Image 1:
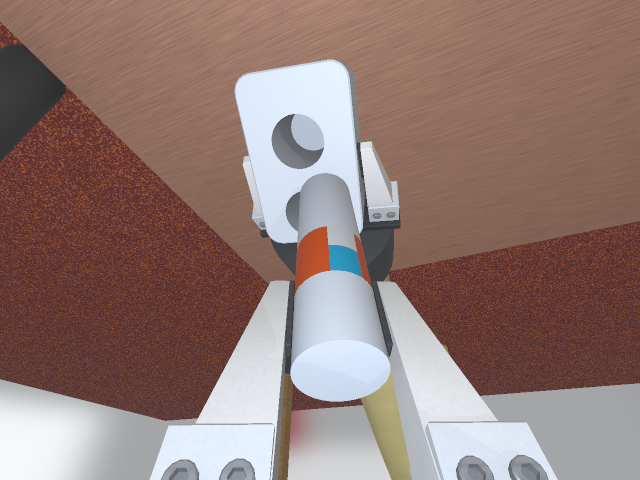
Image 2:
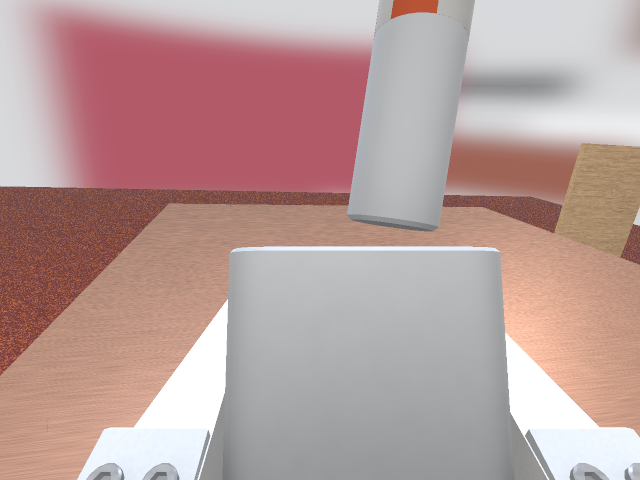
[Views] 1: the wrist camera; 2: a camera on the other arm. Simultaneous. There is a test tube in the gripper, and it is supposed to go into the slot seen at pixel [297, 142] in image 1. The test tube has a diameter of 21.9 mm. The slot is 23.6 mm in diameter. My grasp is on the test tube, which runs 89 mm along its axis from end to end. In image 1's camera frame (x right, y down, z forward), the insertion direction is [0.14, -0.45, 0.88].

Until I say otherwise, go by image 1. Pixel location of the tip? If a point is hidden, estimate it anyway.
(324, 195)
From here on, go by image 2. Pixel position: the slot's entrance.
(343, 261)
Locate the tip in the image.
(390, 225)
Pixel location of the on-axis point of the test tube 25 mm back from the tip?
(406, 123)
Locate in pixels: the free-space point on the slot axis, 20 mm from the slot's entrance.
(343, 198)
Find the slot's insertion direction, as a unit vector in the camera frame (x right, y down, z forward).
[0.00, 0.99, -0.11]
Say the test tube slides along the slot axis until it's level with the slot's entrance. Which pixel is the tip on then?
(391, 256)
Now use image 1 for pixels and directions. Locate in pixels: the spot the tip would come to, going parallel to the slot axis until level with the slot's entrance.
(326, 190)
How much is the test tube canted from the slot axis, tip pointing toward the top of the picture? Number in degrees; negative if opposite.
+6
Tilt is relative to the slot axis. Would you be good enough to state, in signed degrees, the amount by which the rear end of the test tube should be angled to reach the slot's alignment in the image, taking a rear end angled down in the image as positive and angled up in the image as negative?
-6°
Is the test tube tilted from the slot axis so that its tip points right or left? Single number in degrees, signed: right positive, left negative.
-10
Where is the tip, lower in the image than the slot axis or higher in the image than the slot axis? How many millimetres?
21.2 mm lower
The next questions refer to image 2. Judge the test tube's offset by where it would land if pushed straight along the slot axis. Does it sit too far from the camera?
No.
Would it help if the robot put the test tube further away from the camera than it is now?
Yes
